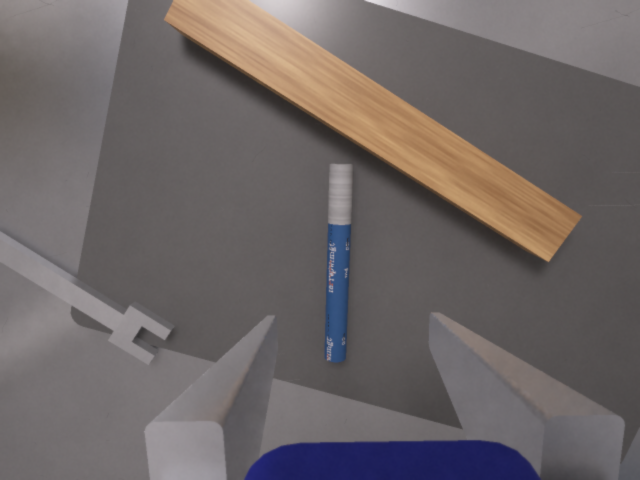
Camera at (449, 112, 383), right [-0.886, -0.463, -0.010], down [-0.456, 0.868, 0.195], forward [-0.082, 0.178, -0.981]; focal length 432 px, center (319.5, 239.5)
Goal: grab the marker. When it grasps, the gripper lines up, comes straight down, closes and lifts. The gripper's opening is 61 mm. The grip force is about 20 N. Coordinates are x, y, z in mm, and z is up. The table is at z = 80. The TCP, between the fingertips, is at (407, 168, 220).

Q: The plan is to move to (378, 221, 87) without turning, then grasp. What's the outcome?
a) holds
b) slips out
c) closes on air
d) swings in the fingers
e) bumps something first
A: a
